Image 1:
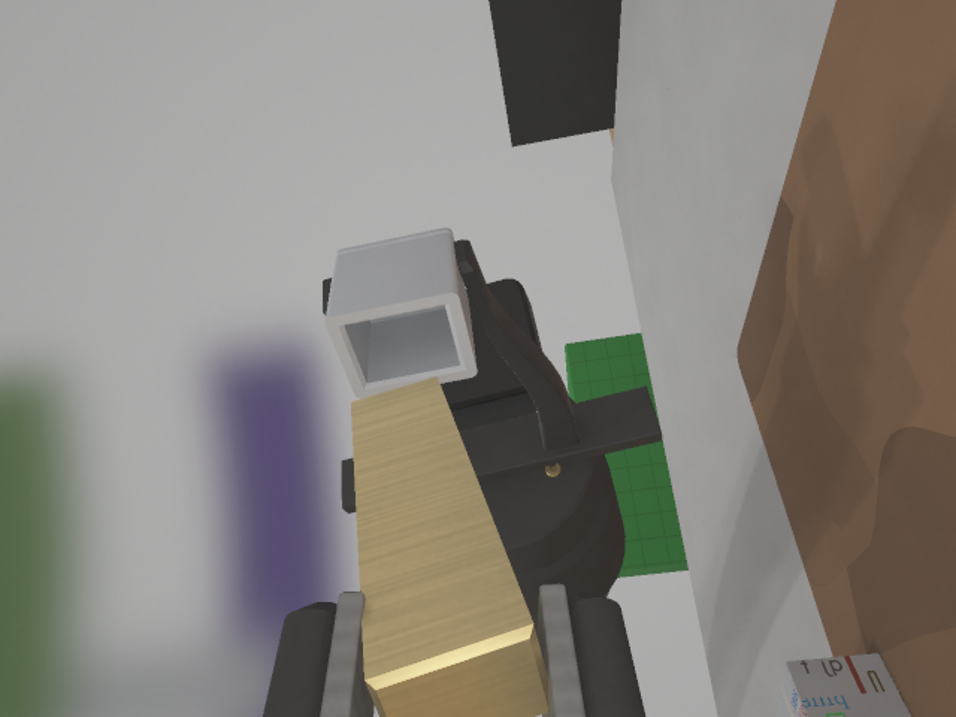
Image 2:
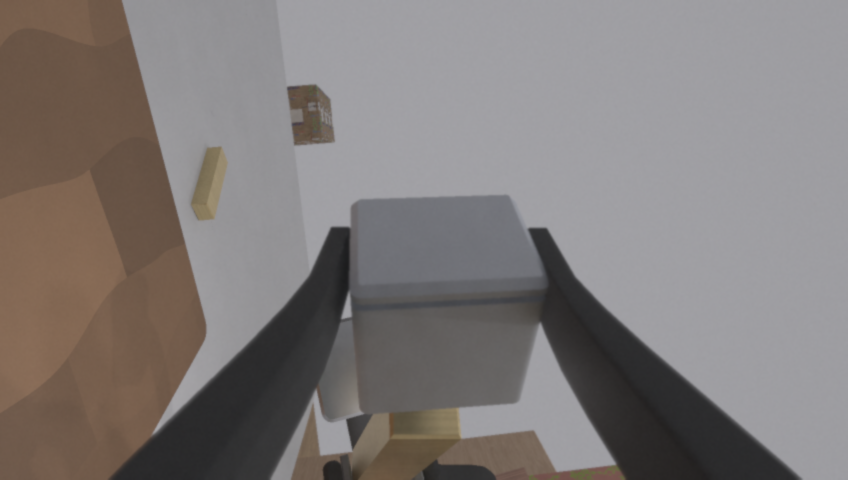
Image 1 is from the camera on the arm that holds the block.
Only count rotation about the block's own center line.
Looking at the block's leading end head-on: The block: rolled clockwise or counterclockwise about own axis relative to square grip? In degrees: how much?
12 deg clockwise
